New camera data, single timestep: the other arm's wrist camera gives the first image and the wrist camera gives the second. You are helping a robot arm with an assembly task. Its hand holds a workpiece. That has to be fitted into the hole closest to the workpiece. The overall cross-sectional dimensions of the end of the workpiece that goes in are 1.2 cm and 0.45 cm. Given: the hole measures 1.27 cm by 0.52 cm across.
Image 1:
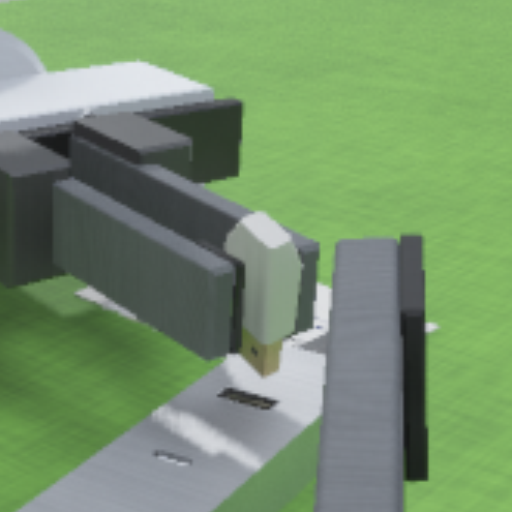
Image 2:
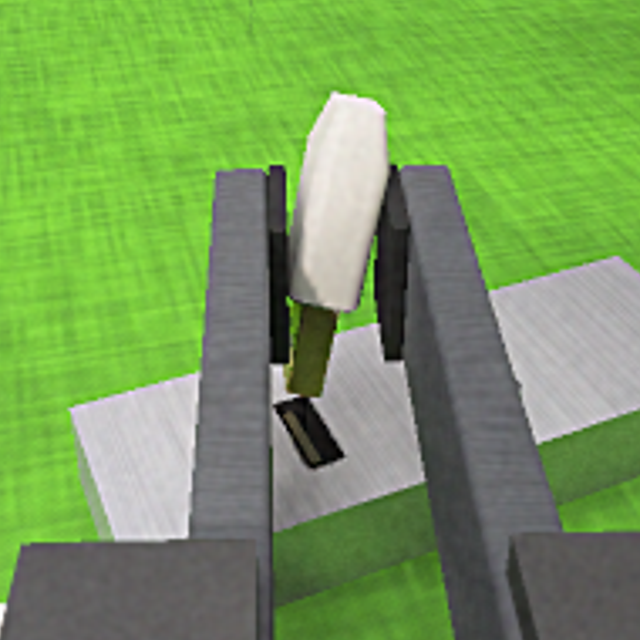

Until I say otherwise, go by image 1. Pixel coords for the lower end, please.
(253,357)

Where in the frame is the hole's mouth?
(247,398)

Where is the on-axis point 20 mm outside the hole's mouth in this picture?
(249,312)

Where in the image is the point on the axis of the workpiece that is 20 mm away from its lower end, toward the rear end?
(260,289)

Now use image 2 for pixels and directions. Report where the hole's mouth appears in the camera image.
(308,430)

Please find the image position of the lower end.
(299,376)

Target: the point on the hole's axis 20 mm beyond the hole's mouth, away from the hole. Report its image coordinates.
(310,312)

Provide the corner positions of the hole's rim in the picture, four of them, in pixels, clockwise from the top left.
(271,404), (306,394), (346,458), (309,470)

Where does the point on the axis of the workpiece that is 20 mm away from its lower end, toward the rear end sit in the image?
(331,227)

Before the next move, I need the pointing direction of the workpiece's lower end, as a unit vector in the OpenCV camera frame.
[-0.19, 0.95, 0.24]

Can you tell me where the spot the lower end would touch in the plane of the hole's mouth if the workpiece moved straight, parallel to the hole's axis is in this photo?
(299,429)

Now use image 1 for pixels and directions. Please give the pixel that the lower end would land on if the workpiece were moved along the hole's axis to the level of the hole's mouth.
(252,397)

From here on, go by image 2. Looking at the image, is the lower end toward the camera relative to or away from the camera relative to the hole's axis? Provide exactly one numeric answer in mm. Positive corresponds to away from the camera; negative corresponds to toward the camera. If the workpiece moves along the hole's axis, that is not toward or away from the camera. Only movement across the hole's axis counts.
0.2

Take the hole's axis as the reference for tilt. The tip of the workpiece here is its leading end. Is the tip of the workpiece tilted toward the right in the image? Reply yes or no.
no

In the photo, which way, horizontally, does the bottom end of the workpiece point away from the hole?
Left

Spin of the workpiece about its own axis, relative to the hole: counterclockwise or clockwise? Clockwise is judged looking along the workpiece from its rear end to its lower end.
clockwise

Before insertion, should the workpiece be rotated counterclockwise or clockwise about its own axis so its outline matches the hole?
counterclockwise

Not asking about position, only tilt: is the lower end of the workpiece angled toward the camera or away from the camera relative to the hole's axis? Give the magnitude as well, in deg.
19° toward

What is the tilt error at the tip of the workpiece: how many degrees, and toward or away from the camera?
19° toward the camera

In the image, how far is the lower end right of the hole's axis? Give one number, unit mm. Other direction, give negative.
-1.2

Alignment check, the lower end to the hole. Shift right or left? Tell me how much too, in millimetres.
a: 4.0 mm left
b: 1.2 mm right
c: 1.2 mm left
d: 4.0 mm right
b
